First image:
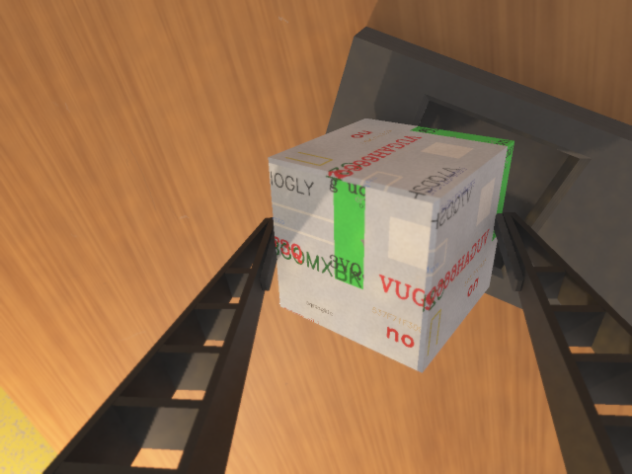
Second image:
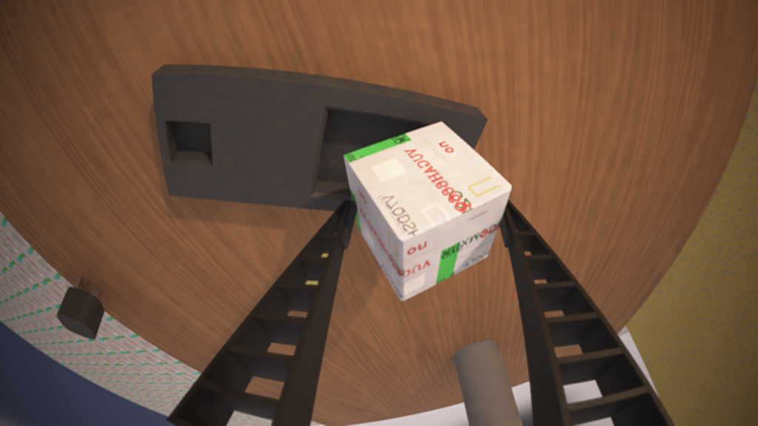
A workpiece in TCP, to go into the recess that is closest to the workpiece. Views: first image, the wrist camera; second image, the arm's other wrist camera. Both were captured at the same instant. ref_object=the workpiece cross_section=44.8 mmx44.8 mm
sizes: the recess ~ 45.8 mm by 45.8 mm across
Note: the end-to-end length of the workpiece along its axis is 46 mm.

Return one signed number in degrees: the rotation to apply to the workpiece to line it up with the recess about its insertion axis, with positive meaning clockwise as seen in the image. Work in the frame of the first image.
20
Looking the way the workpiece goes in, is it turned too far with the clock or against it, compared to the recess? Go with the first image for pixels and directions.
Against it
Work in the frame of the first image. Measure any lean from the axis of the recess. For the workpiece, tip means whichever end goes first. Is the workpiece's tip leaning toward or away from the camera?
It's leaning away from the camera.
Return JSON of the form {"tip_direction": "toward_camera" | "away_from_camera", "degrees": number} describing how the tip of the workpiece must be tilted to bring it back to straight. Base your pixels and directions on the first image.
{"tip_direction": "toward_camera", "degrees": 4}
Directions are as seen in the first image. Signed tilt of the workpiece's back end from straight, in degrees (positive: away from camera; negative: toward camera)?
-4°
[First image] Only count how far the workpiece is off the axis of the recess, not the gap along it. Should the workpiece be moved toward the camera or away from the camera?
away from the camera
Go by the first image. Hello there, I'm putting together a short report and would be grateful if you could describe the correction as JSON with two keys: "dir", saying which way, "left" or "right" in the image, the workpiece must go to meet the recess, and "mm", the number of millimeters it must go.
{"dir": "right", "mm": 11.2}
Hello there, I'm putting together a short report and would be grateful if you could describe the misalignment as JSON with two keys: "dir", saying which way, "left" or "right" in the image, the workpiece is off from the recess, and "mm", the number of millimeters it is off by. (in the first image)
{"dir": "left", "mm": 11.2}
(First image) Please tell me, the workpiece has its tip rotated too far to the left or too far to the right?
Too far to the right.
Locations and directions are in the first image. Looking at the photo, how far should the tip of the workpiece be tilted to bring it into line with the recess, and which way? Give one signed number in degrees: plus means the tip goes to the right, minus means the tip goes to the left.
-19°
